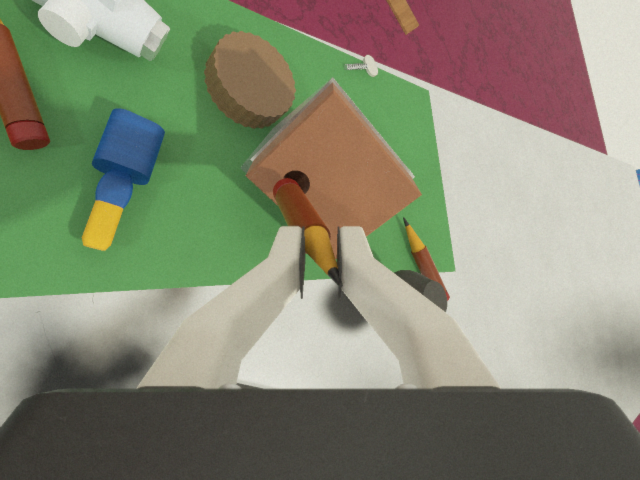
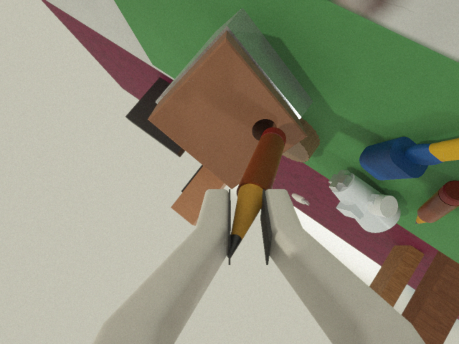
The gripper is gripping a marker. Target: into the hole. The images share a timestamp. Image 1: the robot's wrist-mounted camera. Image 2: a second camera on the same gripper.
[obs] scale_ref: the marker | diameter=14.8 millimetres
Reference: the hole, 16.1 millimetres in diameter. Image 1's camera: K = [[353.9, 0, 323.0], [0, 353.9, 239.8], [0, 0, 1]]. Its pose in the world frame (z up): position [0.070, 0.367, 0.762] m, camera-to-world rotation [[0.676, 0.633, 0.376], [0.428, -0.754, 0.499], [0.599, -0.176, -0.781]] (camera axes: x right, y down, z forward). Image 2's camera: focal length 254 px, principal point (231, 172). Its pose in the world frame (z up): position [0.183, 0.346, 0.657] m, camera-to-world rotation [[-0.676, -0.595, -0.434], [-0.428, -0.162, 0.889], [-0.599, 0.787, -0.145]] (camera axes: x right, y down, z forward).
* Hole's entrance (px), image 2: (264, 130)
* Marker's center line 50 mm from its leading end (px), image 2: (255, 188)

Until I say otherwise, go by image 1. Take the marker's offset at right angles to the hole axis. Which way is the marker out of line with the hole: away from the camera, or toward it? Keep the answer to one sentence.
It is out of line away from the camera.
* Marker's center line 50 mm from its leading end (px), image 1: (310, 233)

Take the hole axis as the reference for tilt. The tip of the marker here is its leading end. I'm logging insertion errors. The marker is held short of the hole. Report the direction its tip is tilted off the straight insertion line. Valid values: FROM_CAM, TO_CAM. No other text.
FROM_CAM
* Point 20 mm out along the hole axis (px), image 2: (268, 146)
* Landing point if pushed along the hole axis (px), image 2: (272, 130)
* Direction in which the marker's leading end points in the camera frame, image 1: [-0.30, -0.49, 0.82]

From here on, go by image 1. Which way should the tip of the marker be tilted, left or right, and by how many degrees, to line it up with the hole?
Right, 17 degrees
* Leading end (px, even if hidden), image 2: (274, 137)
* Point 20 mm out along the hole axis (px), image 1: (293, 198)
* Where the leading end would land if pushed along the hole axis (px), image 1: (287, 183)
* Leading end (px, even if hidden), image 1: (285, 190)
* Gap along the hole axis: 9.6 mm
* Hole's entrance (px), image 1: (295, 183)

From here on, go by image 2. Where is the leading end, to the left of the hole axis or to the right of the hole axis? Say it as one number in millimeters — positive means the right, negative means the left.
4.7
